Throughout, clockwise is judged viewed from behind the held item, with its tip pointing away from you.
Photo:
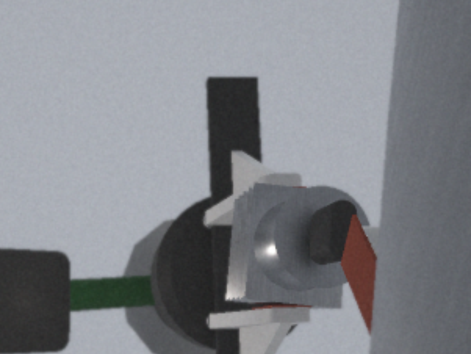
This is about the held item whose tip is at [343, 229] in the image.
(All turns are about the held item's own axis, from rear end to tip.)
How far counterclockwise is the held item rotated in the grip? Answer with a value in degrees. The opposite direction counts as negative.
7

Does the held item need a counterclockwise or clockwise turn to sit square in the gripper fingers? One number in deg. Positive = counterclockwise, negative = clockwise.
-7
